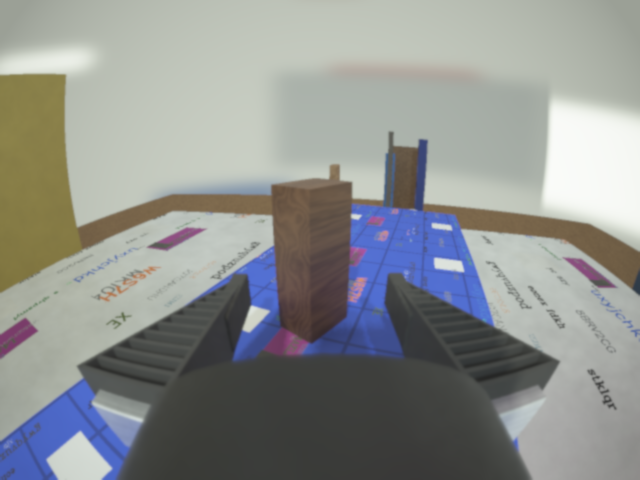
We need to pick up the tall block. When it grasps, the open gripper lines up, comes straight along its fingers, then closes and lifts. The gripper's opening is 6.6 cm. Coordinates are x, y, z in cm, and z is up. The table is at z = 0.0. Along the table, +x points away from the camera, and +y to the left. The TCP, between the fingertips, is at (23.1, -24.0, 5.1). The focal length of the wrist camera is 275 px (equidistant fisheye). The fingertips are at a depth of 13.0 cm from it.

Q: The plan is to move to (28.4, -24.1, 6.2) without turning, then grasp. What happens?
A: It's held firmly, and lifts cleanly.

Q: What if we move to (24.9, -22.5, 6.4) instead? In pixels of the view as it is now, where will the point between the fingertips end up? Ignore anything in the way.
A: (289, 250)

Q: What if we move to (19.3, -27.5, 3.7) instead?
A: (404, 364)
